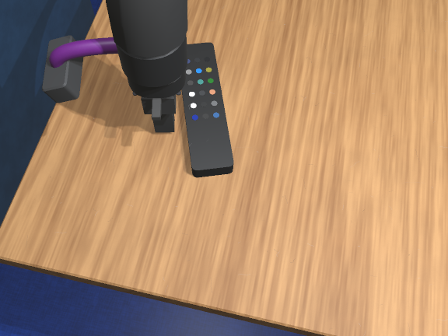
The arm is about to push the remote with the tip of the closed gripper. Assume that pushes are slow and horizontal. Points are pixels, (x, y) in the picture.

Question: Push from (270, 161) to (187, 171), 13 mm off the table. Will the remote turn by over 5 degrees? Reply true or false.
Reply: true
